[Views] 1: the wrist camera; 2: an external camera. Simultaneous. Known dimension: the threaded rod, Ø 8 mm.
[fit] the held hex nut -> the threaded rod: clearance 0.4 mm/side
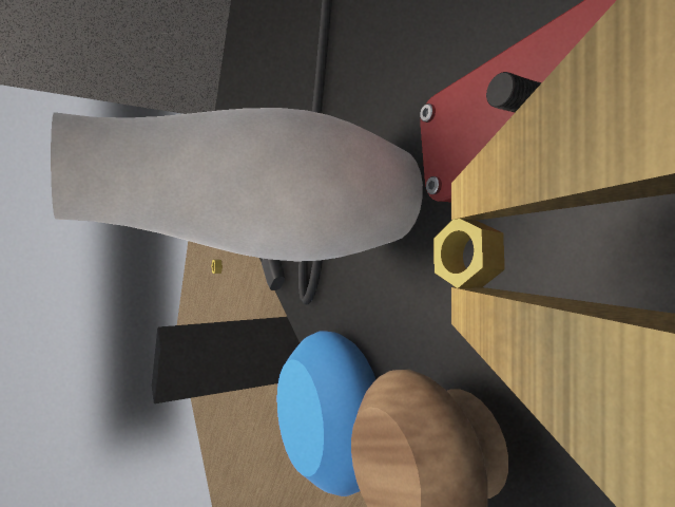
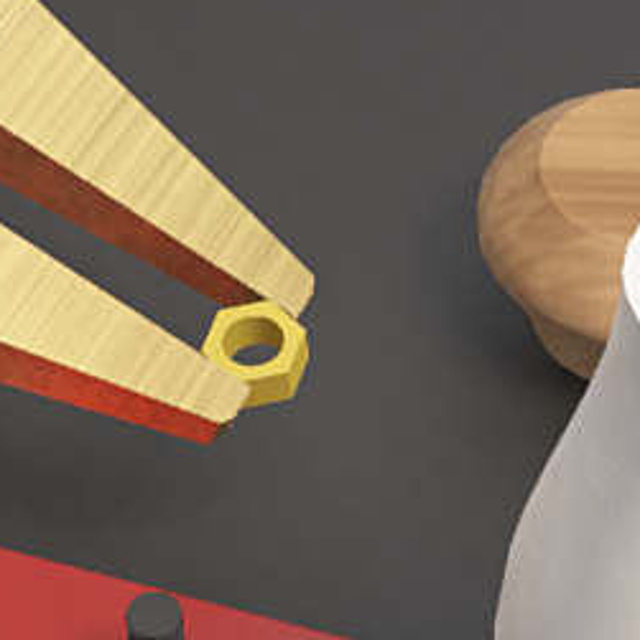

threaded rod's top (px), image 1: (499, 89)
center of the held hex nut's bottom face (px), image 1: (479, 254)
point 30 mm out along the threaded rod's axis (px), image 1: (394, 59)
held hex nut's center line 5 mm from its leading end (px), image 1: (462, 252)
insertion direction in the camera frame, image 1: [0.87, 0.00, 0.50]
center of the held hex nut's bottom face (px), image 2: (257, 368)
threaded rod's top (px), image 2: (153, 613)
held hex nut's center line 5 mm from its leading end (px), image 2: (254, 348)
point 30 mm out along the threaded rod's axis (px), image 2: (139, 480)
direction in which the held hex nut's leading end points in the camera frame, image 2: [0.01, 0.59, 0.81]
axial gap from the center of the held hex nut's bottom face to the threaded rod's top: 10 mm
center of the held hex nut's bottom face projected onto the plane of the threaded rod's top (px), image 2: (260, 410)
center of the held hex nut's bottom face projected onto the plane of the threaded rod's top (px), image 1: (508, 254)
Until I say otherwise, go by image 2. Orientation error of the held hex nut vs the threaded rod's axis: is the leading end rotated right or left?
right
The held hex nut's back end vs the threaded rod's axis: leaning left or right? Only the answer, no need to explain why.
left
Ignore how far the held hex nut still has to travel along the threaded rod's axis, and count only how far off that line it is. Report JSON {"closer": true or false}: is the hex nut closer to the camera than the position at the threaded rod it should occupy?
{"closer": false}
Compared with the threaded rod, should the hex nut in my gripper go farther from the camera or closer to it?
It should go closer to the camera.
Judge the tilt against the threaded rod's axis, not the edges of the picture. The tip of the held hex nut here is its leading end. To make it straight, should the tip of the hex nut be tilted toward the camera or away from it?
The tip should be tilted 4° toward the camera.
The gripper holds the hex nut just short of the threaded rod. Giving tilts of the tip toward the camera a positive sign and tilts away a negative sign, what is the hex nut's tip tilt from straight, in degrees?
-4°
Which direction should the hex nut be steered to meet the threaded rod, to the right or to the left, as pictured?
It should be steered to the left.
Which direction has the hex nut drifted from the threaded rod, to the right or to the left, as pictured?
It has drifted to the right.
